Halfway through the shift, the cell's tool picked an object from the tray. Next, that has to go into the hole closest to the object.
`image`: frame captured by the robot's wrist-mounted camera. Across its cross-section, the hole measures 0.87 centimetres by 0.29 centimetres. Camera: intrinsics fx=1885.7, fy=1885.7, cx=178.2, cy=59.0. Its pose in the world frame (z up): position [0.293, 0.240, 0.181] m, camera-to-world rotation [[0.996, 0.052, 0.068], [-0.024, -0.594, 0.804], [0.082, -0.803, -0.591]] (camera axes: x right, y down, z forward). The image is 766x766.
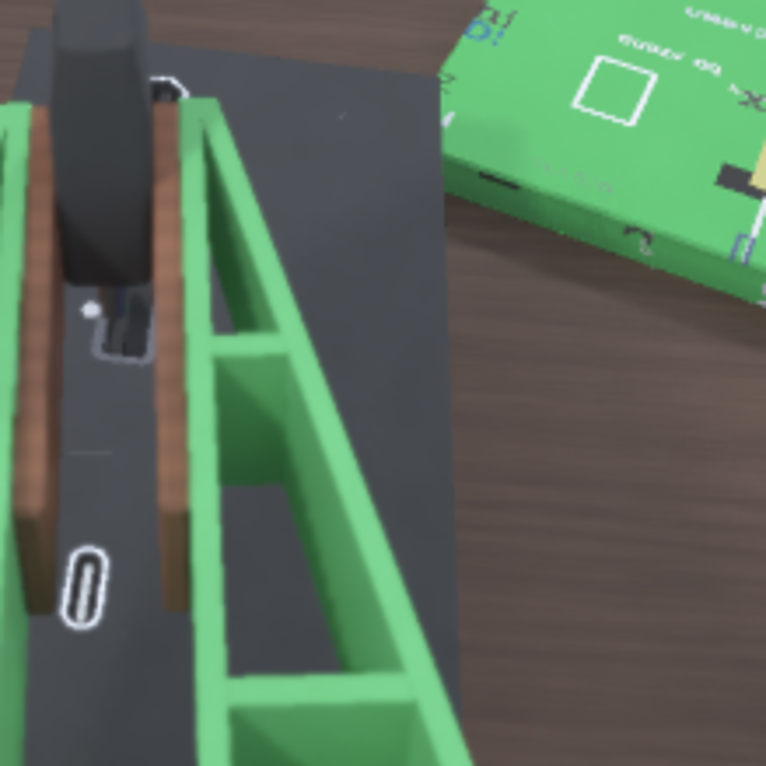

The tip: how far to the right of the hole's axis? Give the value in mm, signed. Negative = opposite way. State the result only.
0
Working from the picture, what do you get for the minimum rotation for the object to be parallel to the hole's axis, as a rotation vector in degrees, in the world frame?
[-7, 6, 0]
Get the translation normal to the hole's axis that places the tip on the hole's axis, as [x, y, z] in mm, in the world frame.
[-0.7, -6.4, 0.0]
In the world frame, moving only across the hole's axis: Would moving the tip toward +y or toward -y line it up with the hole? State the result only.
-y
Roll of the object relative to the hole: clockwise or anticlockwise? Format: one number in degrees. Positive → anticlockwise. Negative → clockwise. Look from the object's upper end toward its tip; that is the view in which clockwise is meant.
7
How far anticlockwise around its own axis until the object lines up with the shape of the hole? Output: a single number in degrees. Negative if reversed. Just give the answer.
-7
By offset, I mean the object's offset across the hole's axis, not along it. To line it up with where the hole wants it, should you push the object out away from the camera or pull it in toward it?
Pull in
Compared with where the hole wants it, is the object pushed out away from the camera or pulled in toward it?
Pushed out
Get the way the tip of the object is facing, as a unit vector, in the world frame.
[0.10, 0.12, -0.99]
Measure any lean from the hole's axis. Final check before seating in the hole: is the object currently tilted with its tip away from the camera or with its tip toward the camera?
It is tilted with its tip 7° away from the camera.
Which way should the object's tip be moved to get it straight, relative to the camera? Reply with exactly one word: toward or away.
toward
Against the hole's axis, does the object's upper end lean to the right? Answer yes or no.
no
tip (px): x=114, y=285
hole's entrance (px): x=85, y=587
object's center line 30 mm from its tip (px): x=97, y=34
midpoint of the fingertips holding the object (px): x=108, y=158
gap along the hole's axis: 33 mm
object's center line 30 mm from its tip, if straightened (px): x=137, y=4
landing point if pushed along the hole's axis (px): x=92, y=534
